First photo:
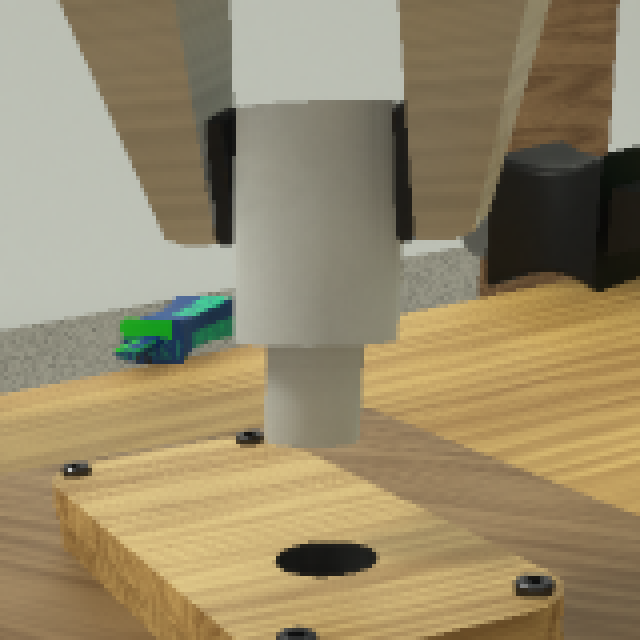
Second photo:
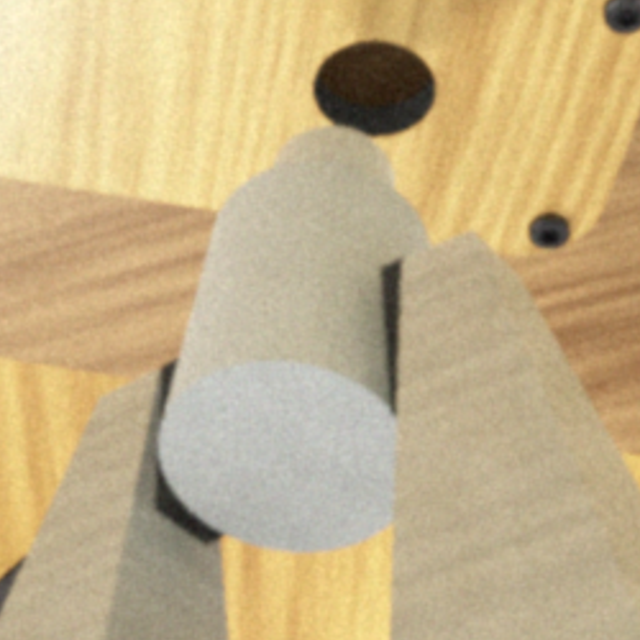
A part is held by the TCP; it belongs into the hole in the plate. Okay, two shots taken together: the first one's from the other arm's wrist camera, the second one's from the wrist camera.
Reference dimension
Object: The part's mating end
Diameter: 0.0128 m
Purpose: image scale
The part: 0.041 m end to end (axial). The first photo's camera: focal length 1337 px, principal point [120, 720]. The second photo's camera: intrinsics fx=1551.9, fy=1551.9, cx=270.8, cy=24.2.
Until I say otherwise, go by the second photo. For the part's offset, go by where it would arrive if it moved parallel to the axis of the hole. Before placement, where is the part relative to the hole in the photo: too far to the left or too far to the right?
It's too far to the left.
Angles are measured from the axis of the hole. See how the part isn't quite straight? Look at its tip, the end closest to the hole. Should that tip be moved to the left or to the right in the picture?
Left
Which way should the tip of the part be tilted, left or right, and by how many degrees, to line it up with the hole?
Left, 4 degrees
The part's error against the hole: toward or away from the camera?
Toward
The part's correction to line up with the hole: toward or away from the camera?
Away
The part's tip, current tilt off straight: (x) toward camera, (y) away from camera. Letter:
y
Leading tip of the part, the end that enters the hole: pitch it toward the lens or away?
Toward the lens
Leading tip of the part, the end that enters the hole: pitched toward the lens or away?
Away
